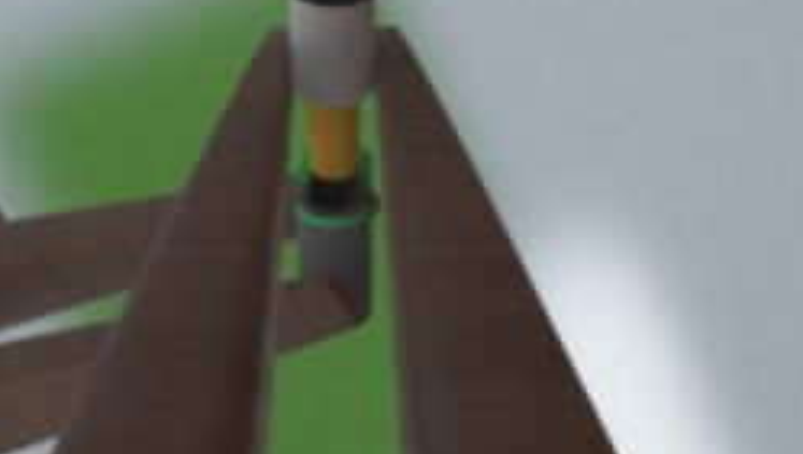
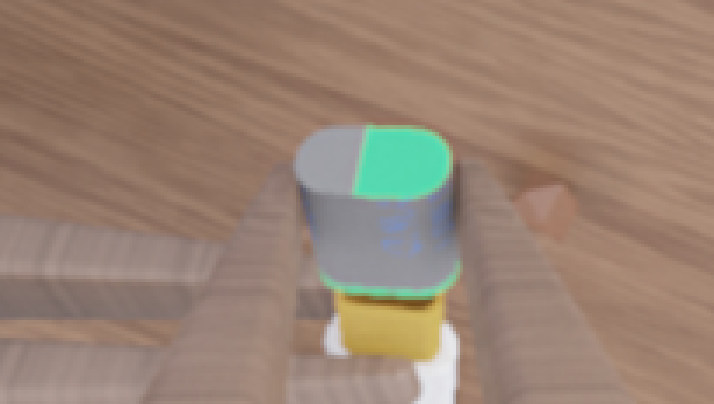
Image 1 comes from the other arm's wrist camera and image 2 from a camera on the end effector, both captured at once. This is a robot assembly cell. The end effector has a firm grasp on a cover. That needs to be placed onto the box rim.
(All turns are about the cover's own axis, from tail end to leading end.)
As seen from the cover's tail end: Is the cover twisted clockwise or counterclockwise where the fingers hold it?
clockwise
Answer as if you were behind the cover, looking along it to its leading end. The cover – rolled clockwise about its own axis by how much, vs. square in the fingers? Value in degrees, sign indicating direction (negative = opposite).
+10
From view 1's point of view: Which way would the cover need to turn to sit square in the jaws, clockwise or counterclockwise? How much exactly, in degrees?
10 deg clockwise
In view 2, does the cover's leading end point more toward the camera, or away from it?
away
